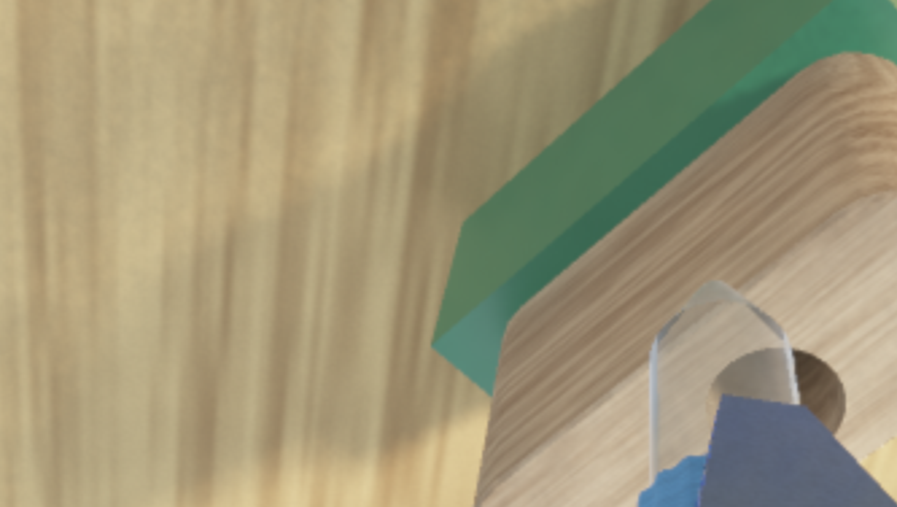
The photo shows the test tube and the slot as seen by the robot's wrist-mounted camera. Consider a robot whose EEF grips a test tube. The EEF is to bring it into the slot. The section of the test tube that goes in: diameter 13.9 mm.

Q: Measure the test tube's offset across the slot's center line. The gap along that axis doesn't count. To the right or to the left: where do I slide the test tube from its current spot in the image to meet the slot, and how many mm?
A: To the right, 5.2 mm
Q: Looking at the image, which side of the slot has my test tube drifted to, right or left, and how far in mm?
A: Left, 5.2 mm
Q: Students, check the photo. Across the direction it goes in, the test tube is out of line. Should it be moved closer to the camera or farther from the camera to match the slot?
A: Farther
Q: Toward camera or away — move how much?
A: 18.0 mm away from the camera.
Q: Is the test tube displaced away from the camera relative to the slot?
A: No
